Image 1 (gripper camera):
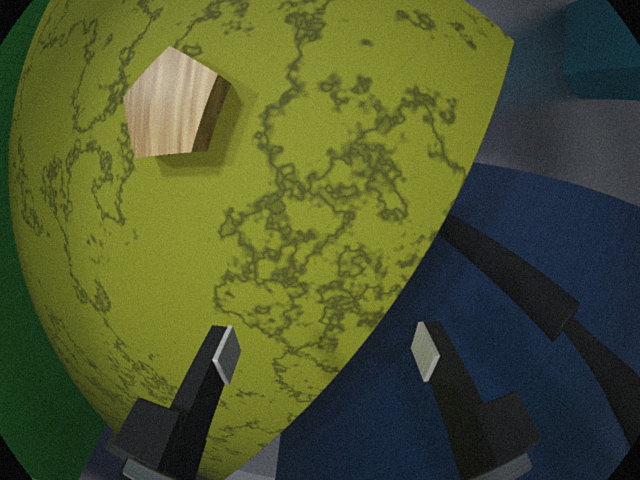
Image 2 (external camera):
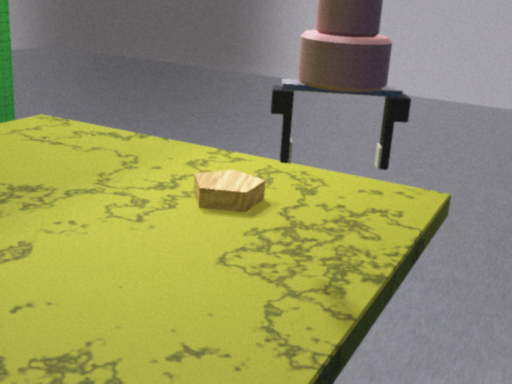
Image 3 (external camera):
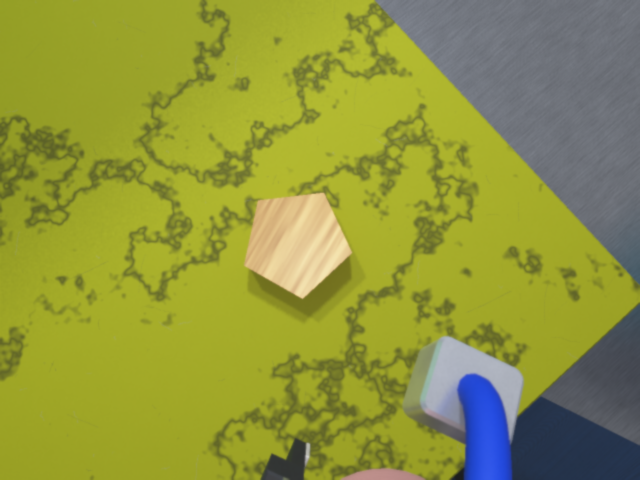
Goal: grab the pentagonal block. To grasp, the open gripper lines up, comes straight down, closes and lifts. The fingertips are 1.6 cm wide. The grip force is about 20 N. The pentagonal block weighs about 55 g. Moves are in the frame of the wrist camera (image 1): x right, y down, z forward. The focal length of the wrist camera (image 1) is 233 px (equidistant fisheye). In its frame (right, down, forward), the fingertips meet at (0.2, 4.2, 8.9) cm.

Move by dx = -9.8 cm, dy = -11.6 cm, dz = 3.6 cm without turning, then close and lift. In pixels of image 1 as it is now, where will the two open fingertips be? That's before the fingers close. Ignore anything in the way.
(140, 141) and (227, 120)

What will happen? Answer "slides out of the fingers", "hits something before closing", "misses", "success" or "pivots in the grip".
success

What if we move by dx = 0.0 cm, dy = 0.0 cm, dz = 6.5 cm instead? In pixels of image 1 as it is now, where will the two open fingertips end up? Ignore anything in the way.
(268, 301) and (378, 299)

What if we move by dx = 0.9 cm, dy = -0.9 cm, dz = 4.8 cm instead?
(276, 295) and (399, 291)
